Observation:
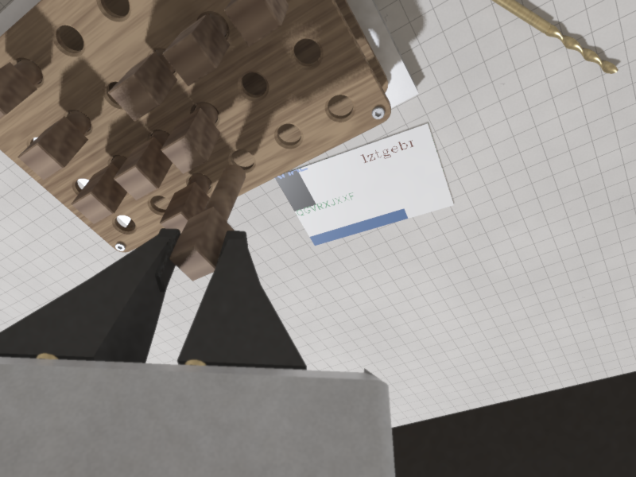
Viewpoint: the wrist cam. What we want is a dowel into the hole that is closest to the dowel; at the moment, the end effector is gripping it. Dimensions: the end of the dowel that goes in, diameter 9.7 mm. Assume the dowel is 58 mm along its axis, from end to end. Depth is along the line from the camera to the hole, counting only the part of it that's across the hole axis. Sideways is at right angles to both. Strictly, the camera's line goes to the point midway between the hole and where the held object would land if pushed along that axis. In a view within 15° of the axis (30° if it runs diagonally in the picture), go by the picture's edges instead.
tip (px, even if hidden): (235, 172)
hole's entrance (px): (242, 161)
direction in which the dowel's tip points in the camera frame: [0.12, -0.65, 0.75]
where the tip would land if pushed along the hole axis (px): (239, 160)
